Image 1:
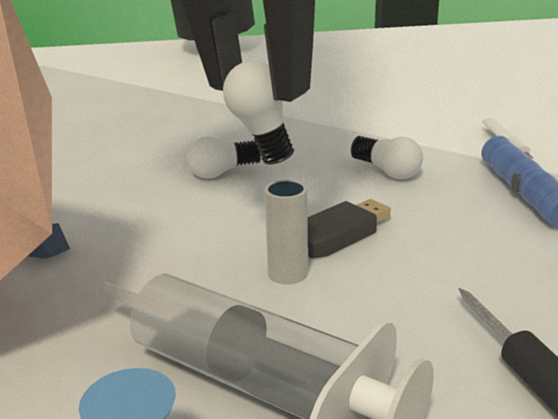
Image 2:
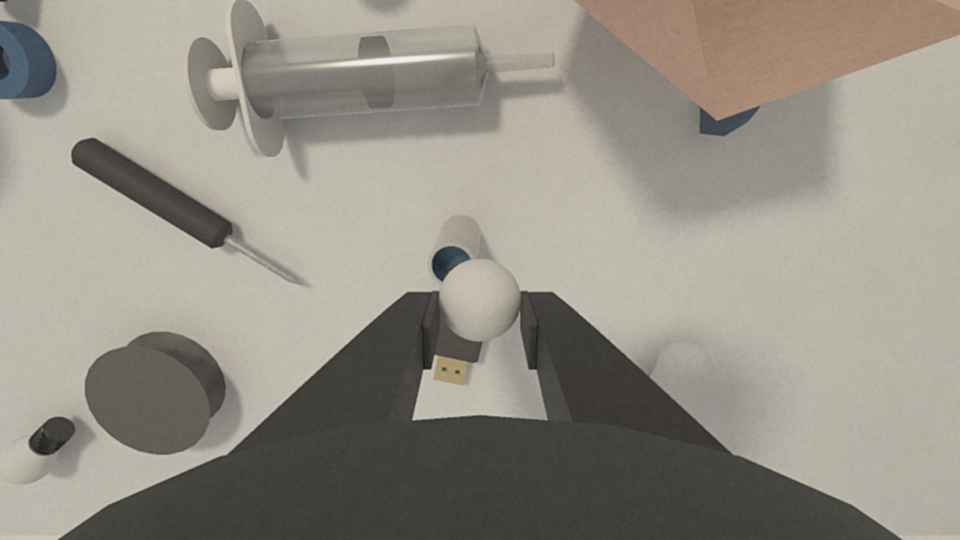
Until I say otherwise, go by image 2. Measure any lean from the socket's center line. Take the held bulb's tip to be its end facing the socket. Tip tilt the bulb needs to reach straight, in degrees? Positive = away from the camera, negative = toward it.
-15°
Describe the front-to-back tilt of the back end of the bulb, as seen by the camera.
Leaning toward the camera
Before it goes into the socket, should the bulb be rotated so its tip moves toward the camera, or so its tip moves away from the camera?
It should be rotated so its tip moves toward the camera.
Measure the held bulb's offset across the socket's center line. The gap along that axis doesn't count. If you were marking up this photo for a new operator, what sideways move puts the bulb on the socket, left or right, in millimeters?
Left, 4.4 mm
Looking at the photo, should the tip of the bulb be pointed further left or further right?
It should be pointed further right.
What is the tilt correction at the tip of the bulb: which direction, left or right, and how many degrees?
Right, 11°
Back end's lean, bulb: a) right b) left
a
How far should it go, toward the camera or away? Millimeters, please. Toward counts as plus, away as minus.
+0.8 mm
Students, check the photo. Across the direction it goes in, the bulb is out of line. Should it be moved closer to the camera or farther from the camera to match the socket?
Closer
